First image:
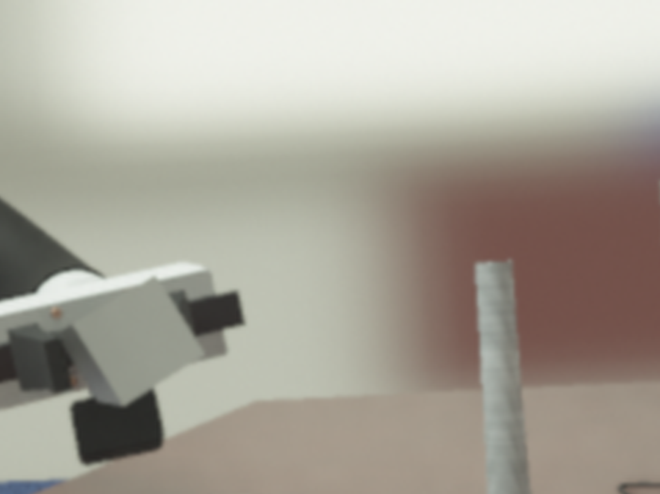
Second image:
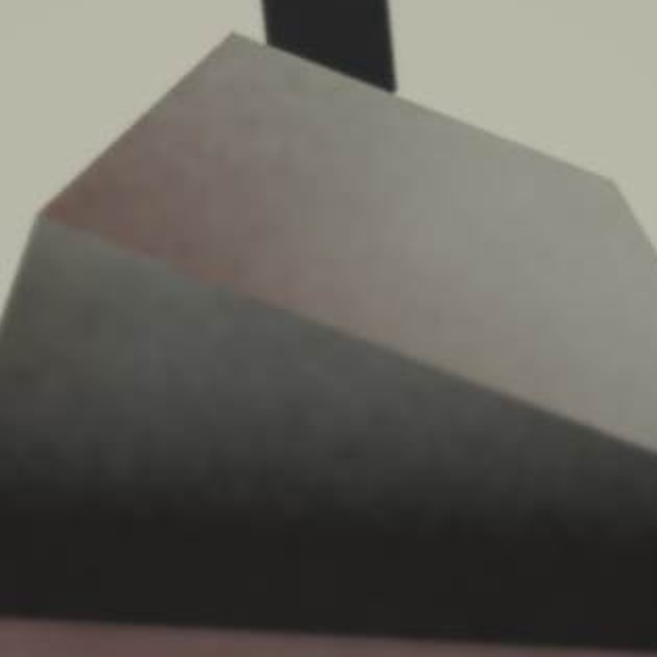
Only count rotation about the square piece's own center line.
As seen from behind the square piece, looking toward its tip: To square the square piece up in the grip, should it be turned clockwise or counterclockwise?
Counterclockwise

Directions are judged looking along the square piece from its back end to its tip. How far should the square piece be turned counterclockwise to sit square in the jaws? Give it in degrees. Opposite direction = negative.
+18.5

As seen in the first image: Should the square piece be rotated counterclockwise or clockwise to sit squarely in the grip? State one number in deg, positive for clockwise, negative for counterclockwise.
+18.5
